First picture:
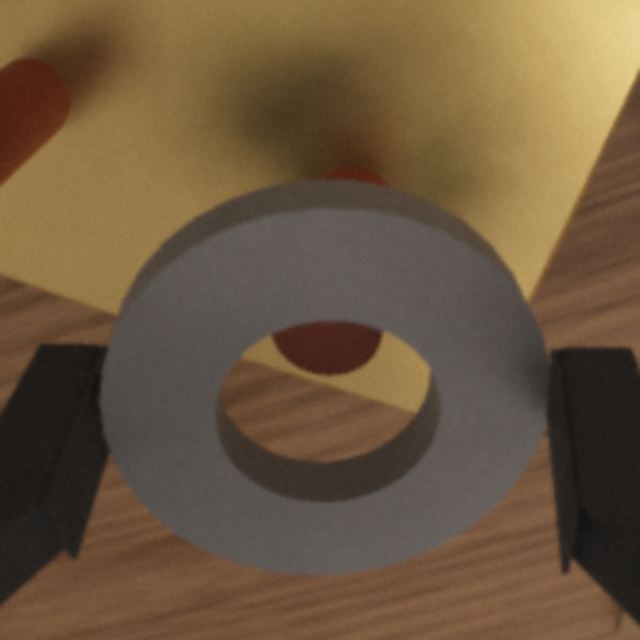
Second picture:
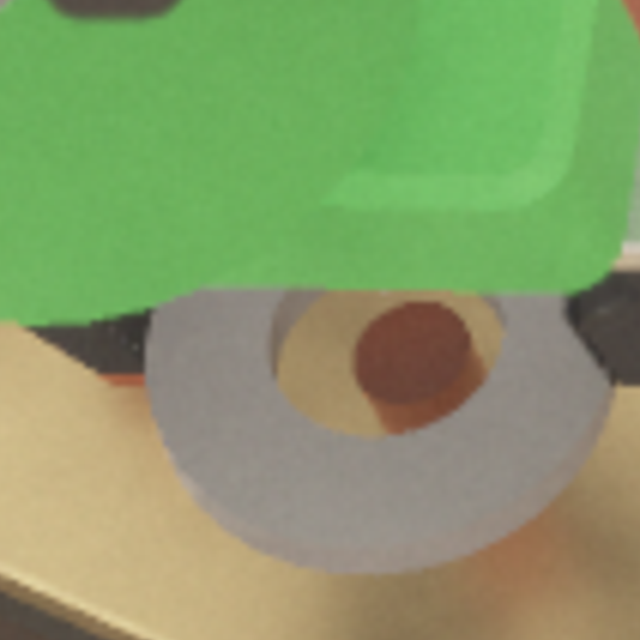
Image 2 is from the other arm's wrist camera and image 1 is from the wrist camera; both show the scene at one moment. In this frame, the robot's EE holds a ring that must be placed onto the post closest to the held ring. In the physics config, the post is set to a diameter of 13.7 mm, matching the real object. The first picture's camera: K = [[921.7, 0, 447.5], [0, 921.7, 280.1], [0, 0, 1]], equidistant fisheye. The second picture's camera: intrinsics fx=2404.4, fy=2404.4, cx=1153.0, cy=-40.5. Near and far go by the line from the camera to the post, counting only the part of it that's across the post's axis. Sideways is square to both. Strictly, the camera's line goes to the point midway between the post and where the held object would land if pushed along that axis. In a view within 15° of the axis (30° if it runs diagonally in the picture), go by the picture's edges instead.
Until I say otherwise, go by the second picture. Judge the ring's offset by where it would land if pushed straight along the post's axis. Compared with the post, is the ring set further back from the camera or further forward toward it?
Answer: Further forward

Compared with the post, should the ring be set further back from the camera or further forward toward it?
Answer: Further back

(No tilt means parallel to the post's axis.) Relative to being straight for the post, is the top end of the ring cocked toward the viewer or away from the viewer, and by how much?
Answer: Toward the viewer, 6°

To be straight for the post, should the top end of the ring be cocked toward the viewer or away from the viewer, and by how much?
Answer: Away from the viewer, 6°

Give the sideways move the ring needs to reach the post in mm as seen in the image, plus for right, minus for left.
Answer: +2.4 mm

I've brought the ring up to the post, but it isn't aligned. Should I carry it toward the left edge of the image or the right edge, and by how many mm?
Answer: The right edge, 2.4 mm

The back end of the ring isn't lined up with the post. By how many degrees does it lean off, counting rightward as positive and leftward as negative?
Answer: +8°
